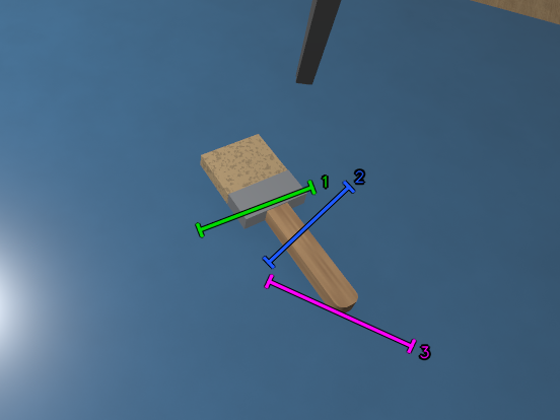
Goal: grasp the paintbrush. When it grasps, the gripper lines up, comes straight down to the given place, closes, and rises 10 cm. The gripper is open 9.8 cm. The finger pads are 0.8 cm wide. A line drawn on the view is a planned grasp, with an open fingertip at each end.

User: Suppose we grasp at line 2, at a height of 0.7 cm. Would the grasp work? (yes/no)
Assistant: yes
